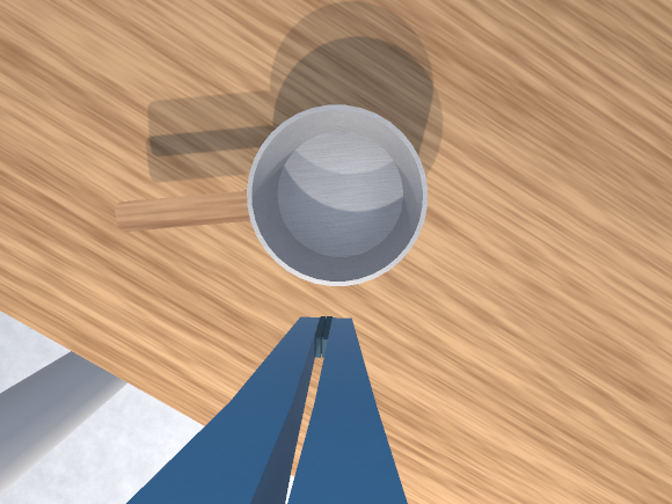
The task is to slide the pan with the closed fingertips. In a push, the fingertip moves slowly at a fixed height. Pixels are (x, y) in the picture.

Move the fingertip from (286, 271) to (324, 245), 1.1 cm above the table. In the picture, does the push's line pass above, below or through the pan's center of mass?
Below it

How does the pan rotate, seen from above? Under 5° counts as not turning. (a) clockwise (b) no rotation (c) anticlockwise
c
